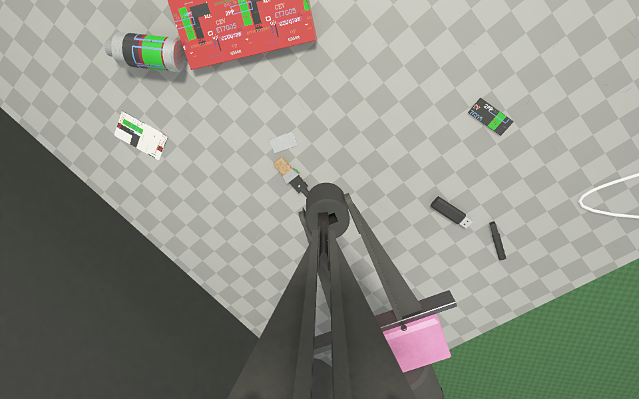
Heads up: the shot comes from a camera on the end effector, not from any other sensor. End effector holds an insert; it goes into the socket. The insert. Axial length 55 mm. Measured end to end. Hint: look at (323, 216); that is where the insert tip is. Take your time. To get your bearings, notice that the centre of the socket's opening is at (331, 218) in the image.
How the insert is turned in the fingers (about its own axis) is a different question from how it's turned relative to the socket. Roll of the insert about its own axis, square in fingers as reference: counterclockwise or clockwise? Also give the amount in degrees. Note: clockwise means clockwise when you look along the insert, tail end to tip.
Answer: Counterclockwise, 4 degrees
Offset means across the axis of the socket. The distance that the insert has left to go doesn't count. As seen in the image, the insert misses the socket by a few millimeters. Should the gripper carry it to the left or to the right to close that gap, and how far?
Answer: To the right, 5 mm
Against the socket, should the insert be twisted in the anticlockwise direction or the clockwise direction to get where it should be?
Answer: anticlockwise
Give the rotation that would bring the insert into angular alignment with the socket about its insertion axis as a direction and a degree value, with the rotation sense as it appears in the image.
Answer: anticlockwise 19 deg
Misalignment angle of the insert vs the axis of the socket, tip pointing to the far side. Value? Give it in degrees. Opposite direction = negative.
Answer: +1
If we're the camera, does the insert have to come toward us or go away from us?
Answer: away from us
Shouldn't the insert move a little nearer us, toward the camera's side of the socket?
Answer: No
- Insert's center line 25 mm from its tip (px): (323, 234)
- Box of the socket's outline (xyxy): [324, 212, 338, 225]
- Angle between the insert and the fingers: 3 degrees
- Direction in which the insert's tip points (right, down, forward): [0.00, -0.33, 0.94]
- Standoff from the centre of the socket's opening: 2 mm
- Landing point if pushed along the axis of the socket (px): (323, 215)
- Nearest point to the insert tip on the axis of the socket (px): (331, 219)
